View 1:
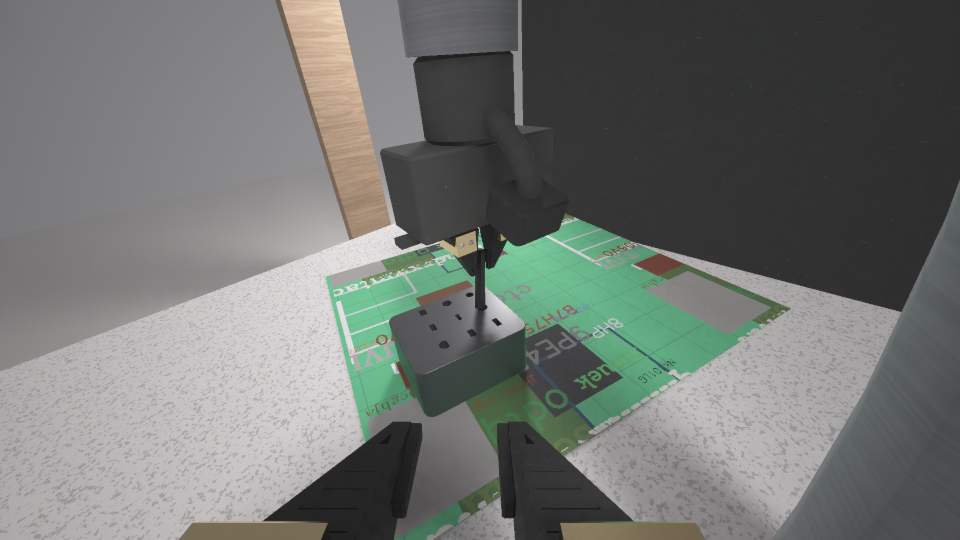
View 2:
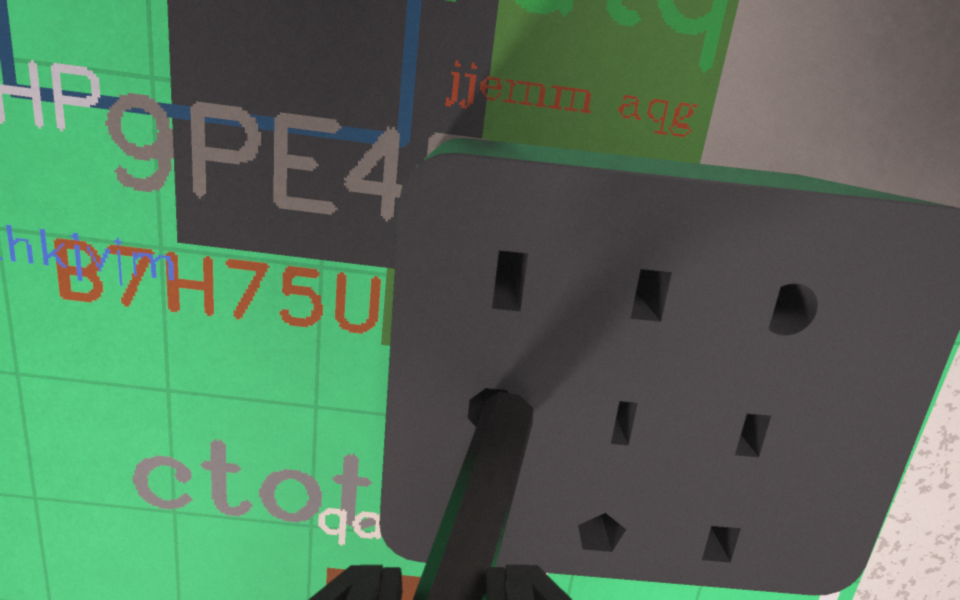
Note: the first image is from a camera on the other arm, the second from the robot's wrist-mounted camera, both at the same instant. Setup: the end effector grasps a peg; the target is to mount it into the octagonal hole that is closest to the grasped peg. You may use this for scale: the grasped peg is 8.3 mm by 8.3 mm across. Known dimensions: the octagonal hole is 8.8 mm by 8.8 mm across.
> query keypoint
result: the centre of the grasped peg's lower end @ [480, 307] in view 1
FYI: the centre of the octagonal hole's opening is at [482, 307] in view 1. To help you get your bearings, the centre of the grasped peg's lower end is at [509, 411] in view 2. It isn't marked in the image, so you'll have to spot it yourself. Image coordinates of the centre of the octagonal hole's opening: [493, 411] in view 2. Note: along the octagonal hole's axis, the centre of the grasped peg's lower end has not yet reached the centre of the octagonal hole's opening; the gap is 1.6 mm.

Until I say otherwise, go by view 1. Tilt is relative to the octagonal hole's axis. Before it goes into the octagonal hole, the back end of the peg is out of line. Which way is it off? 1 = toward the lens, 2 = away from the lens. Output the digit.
2
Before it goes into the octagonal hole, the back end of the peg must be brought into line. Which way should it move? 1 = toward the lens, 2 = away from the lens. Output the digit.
1
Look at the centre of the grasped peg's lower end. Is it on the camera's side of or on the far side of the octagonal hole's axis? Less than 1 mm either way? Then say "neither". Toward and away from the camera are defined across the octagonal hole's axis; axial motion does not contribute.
camera's side
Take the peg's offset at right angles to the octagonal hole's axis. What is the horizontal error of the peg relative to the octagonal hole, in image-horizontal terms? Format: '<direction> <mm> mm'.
left 1.9 mm
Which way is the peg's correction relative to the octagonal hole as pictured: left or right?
Right
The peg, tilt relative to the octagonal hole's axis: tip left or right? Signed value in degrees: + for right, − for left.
-5
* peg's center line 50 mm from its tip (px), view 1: [479, 250]
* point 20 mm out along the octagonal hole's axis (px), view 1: [480, 288]
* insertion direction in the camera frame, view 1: [0.08, 0.86, 0.51]
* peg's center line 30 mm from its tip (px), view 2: [460, 568]
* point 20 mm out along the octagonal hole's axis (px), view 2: [496, 480]
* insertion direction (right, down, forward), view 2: [0.00, -0.32, 0.95]
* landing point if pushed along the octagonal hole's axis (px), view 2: [509, 406]
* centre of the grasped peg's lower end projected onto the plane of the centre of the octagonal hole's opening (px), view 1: [480, 309]
